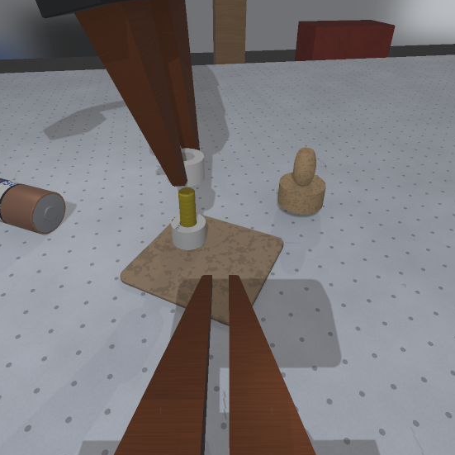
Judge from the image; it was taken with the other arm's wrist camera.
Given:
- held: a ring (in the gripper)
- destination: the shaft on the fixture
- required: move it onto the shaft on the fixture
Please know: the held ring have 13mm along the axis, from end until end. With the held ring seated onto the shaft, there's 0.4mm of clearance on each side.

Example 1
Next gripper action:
It's lined up and straight, so slide it straight on.
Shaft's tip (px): (186, 191)
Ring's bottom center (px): (186, 178)
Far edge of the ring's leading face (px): (185, 169)
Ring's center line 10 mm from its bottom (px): (185, 161)
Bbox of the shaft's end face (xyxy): [179, 187, 193, 195]
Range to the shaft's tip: 19.5 cm
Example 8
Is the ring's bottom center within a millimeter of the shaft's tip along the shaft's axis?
No
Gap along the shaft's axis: 8.1 mm
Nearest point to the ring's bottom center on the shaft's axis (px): (185, 178)
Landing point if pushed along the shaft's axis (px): (186, 191)
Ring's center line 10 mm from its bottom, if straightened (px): (185, 161)
